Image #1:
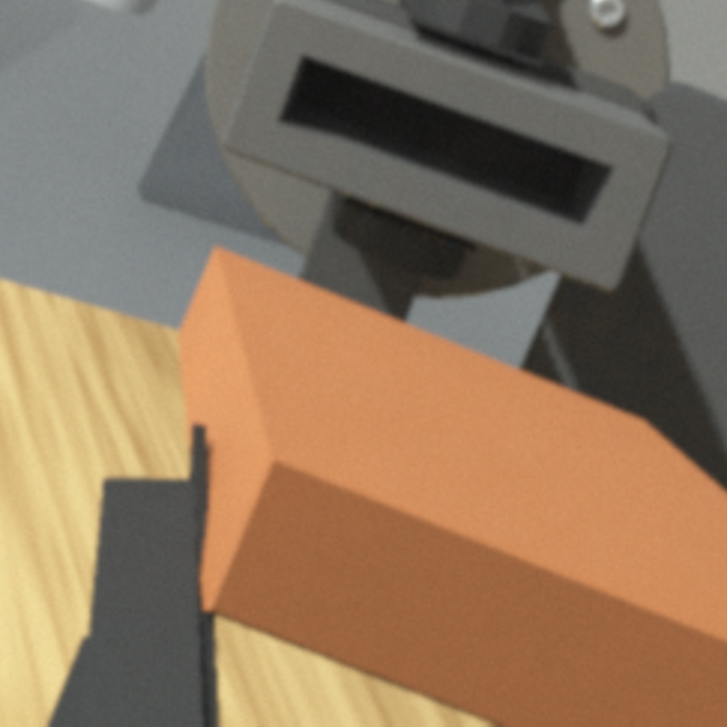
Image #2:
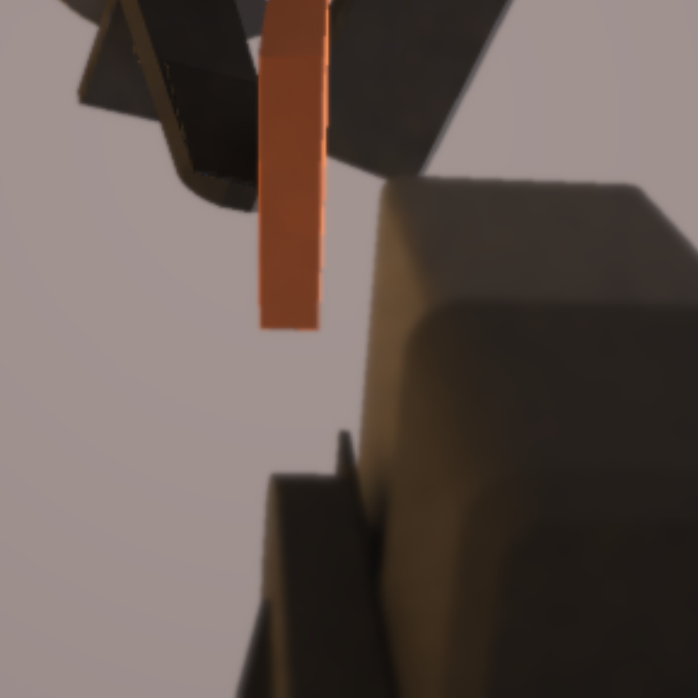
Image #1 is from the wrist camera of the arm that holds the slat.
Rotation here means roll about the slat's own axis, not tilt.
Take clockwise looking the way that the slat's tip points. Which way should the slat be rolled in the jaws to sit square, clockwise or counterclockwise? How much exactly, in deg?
Counterclockwise, 20 degrees
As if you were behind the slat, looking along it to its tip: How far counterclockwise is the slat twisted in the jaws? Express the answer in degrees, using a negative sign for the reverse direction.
-20
